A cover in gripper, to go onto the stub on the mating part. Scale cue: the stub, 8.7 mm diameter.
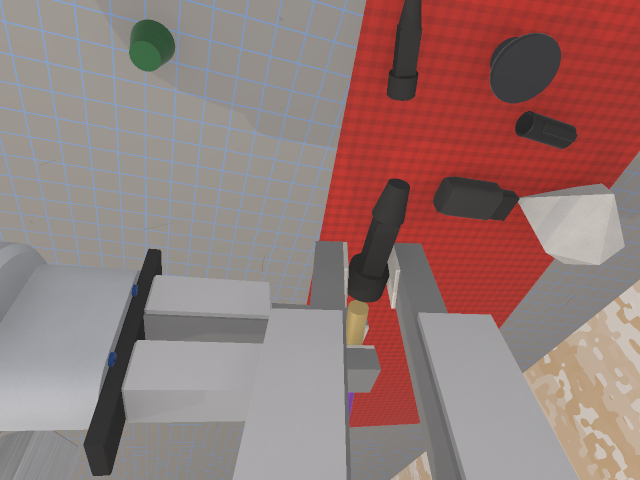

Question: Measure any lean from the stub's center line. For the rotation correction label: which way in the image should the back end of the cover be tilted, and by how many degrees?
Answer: Left, 7°

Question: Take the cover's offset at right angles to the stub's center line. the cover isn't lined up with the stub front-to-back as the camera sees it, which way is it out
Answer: back, away from the camera

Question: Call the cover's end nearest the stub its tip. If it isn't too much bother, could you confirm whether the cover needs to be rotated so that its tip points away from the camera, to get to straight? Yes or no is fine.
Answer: Yes
